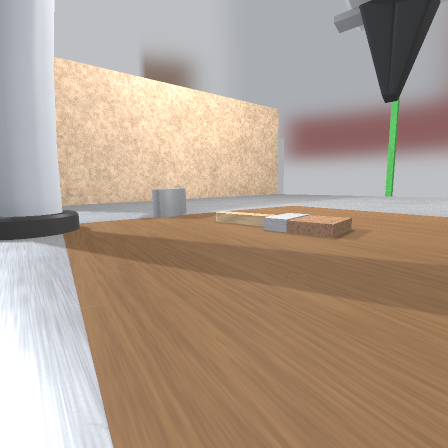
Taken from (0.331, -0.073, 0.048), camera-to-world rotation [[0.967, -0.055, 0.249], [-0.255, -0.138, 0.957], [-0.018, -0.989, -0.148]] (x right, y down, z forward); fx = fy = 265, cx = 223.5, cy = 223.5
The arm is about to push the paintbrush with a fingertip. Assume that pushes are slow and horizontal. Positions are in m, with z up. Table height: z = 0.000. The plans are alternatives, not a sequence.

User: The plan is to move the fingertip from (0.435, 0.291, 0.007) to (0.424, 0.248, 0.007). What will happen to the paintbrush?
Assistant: It slides, and turns counterclockwise by about 10° (seen from above).

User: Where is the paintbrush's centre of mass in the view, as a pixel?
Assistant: (283, 221)

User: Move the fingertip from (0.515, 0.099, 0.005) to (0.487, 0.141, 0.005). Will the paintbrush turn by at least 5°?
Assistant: No

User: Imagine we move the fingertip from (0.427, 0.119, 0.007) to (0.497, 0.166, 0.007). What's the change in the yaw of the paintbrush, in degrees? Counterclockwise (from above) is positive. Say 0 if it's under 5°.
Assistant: 27

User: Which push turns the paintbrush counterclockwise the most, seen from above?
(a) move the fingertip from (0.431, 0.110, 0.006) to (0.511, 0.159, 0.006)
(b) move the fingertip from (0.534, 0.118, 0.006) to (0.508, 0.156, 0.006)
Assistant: (a)

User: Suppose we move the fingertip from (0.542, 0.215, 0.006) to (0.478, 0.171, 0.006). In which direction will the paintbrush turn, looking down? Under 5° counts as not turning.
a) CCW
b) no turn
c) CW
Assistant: c

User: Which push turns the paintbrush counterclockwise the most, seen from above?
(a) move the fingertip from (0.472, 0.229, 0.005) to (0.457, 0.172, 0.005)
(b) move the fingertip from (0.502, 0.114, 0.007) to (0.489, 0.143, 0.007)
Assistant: (a)

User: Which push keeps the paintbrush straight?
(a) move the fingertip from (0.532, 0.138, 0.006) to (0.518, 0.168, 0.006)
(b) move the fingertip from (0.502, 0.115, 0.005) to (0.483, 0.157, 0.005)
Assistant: (b)

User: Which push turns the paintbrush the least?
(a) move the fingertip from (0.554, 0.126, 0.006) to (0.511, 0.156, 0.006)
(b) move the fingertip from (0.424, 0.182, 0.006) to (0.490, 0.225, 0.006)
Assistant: (a)
